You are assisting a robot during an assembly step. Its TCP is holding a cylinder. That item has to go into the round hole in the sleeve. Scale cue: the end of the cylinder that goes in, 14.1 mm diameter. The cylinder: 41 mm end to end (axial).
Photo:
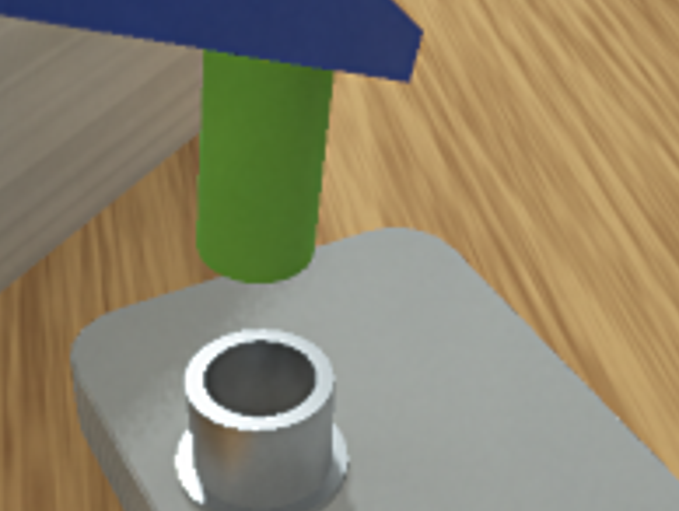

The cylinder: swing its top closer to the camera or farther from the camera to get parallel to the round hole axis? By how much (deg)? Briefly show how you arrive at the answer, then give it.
Tip at (255, 244)
20 mm back along its center line: (266, 104)
If it were straight, that would be at (250, 99)
The difference has a component of 4.4 px closer to the camera
At about 4.78 px/mm, that's 4.4 / 4.78 = 0.9 mm
Its top leans asin(0.9 / 20) = 3° that way, so its tip points farther from the camera
Answer: 3 degrees farther
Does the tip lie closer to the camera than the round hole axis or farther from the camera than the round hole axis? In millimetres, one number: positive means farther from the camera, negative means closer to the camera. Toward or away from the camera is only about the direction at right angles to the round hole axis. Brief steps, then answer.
Tip at (255, 244), round hole at (259, 377)
Gap along the axis ≈ 21.4 mm
Pushed straight in, it lands at (260, 377)
Its miss has a component of 0.1 px closer to the camera
Scale that way ≈ 5.26 px/mm
Offset = 0.1 / 5.26 = 0.0 mm
Answer: 0.0
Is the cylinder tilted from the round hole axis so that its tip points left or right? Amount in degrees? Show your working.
Tip at (255, 244)
20 mm back along its center line: (266, 104)
If it were straight, that would be at (250, 99)
The difference has a component of 15.4 px right
At about 9.12 px/mm, that's 15.4 / 9.12 = 1.7 mm
Its top leans asin(1.7 / 20) = 5° that way, so its tip points left
Answer: 5 degrees left
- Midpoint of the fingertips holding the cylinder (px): (296, 30)
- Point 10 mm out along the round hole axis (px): (257, 318)
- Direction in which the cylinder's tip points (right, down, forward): [-0.09, 0.74, 0.66]
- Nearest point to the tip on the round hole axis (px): (255, 244)
